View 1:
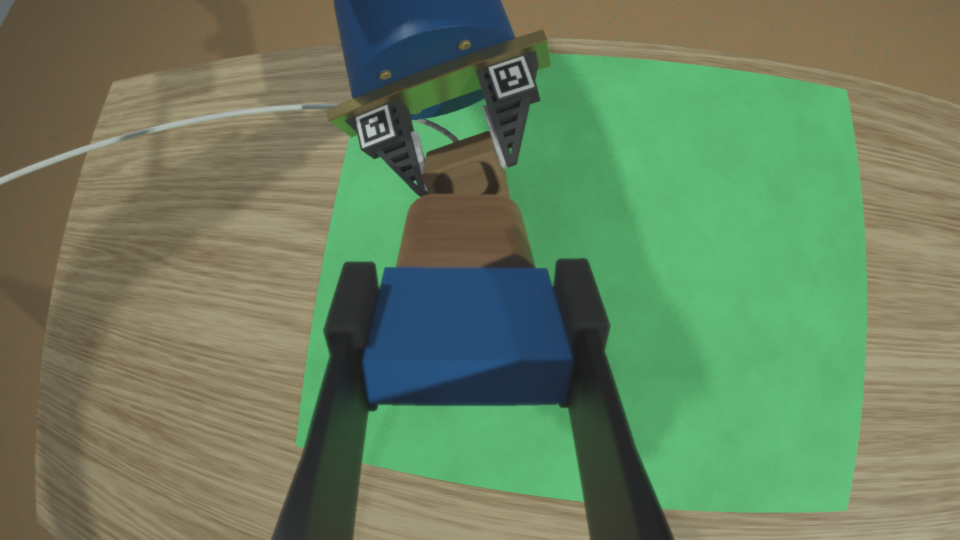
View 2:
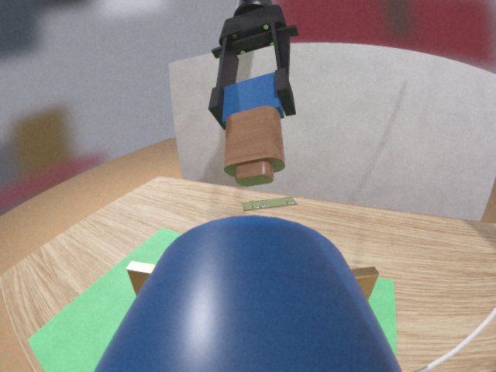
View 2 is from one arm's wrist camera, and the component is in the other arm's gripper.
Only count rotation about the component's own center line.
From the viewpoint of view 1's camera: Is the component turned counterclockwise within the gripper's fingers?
No
